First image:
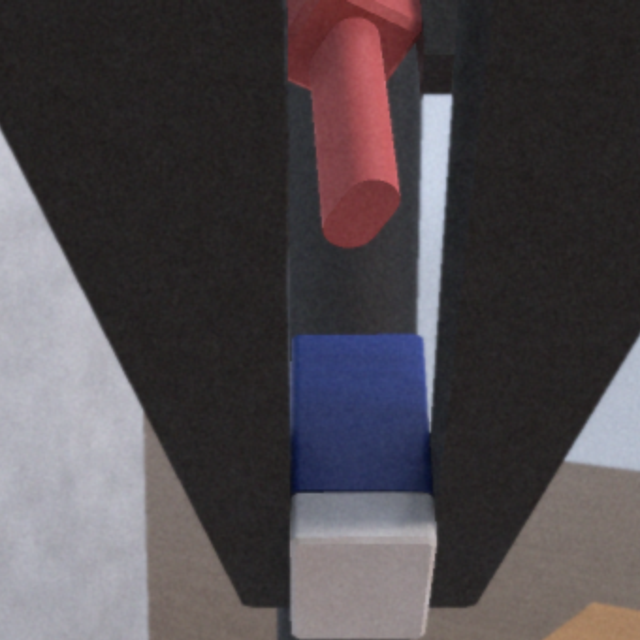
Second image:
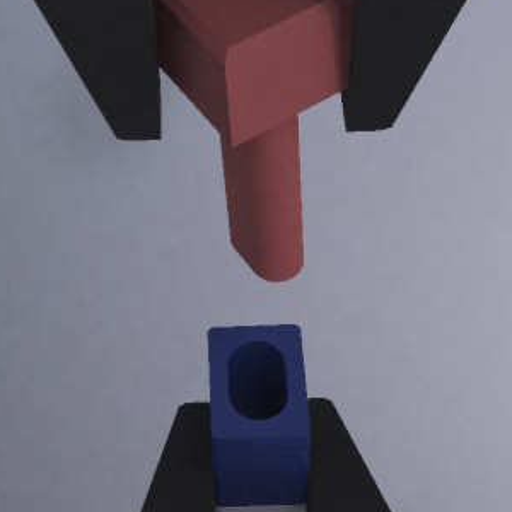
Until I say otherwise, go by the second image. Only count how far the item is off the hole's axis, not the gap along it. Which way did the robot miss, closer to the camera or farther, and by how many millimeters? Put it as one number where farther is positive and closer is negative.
+1 mm
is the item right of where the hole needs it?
yes
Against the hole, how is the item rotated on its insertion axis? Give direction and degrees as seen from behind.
Anticlockwise 30°
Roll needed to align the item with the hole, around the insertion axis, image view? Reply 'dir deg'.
cw 30
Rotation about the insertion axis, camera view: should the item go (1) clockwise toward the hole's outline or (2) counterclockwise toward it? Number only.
1
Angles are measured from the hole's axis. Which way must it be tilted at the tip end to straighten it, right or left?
left
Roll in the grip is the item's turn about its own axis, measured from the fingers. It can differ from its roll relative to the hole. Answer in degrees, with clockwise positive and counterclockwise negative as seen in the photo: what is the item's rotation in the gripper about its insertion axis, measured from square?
-30°
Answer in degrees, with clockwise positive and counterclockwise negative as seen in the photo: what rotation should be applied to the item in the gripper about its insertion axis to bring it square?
+30°
